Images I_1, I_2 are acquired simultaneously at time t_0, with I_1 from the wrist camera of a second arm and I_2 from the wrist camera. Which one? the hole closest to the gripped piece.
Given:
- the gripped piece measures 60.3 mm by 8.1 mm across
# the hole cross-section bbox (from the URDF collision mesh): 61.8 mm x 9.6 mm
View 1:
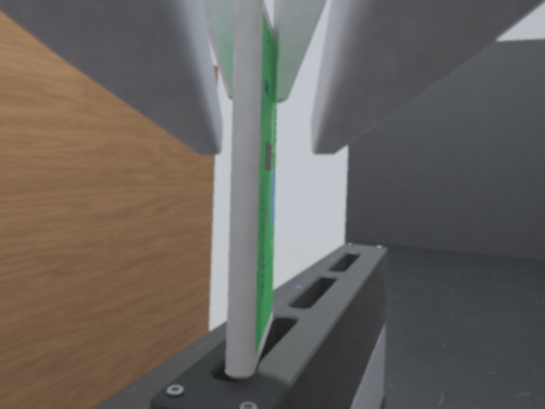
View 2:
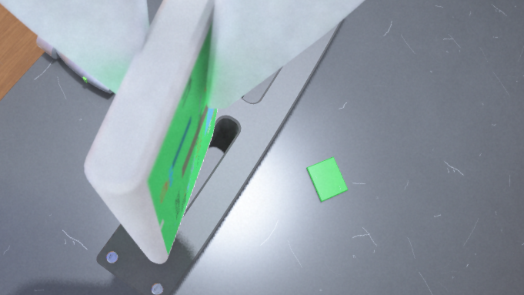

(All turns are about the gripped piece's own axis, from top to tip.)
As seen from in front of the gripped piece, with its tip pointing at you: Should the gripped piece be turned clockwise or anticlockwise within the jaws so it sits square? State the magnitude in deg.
20° clockwise

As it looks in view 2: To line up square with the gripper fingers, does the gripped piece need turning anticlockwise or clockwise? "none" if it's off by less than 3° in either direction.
Anticlockwise

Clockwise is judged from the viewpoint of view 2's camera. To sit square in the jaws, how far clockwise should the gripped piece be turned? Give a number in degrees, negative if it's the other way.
-20

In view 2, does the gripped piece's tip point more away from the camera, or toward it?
Away

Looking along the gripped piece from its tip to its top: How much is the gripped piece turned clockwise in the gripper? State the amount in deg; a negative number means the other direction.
-20
